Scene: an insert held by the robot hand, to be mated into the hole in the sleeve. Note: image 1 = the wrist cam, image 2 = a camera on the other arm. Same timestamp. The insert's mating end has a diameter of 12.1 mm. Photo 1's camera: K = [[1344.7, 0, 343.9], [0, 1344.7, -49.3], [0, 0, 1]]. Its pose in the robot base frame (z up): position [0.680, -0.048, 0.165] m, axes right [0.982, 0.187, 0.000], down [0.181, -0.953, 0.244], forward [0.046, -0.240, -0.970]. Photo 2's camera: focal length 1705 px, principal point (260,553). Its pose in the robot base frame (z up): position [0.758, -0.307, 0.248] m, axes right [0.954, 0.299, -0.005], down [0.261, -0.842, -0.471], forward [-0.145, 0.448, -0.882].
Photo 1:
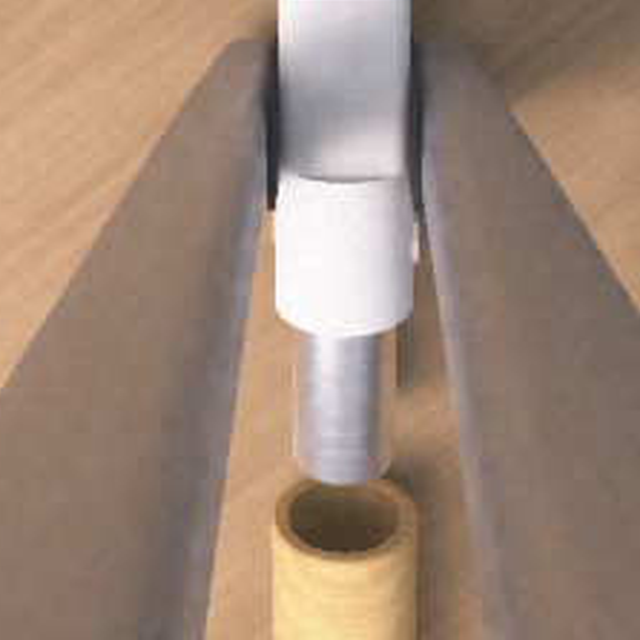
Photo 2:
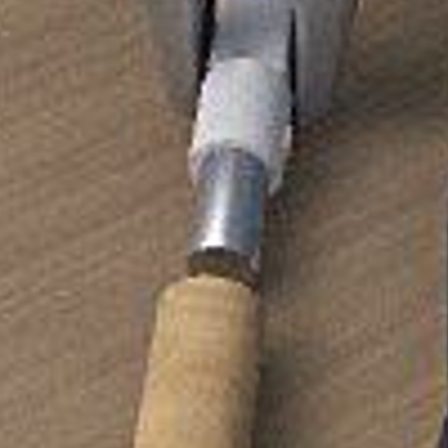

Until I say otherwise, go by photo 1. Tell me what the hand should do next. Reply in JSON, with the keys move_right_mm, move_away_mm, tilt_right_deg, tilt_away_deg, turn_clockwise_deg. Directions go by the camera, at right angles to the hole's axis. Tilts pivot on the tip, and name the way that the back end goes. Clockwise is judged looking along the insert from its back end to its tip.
{"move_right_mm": 0.0, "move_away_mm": 0.0, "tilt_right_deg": 0, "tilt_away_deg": 0, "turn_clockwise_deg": 0}
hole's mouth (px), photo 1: (344,513)
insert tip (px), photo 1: (344,455)
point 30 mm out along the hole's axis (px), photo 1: (344,289)
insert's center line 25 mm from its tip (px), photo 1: (344,265)
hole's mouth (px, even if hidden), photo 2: (213,308)
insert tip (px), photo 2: (220,268)
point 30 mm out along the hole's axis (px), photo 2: (236,166)
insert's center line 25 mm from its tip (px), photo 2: (238,152)
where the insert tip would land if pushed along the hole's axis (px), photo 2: (213,308)
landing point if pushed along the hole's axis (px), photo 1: (344,513)
